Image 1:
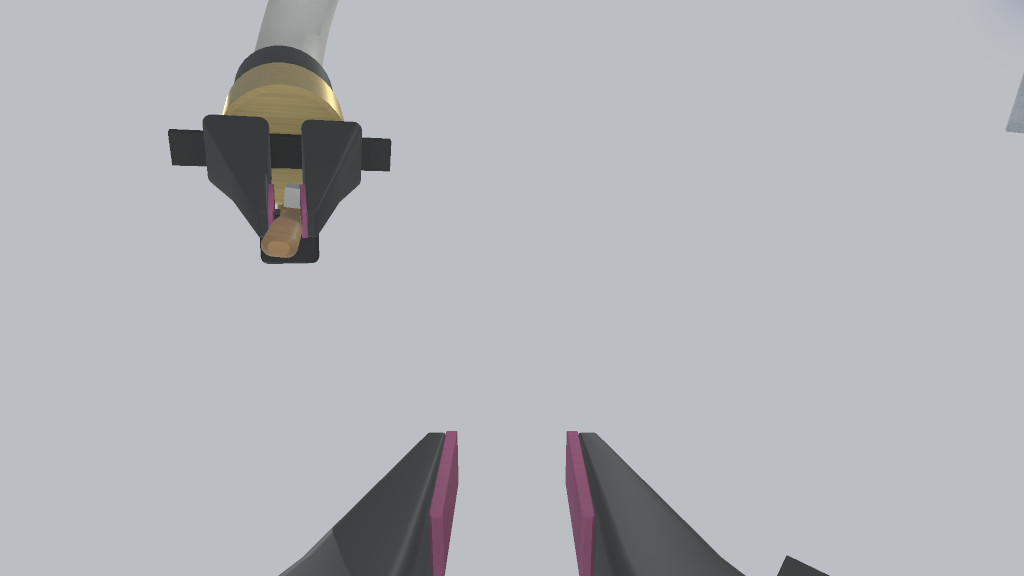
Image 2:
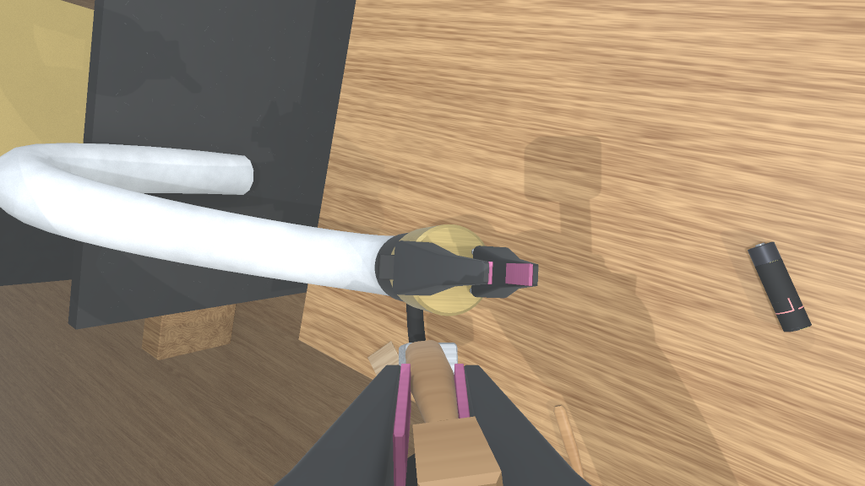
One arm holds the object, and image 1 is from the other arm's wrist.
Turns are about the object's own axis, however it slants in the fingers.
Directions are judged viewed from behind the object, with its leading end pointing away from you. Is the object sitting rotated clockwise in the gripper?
no
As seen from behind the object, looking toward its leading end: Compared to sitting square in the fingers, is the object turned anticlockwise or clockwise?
anticlockwise
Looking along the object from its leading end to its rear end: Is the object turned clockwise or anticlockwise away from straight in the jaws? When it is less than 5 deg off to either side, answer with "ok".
clockwise
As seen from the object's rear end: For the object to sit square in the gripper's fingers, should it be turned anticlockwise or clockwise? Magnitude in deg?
clockwise, 6 deg
